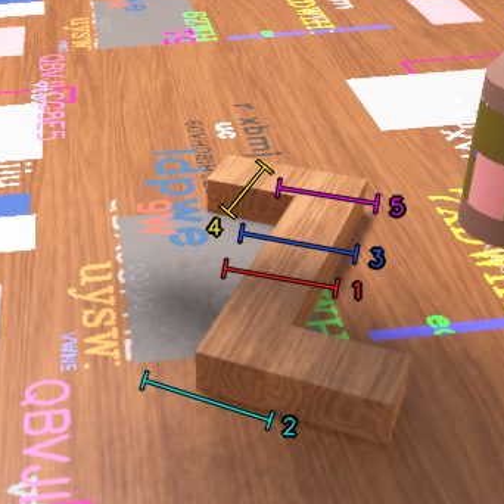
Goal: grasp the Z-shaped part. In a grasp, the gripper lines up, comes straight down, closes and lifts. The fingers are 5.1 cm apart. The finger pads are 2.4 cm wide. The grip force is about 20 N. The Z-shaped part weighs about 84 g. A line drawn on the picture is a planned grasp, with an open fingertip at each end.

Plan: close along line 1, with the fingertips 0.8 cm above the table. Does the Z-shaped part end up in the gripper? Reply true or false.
true
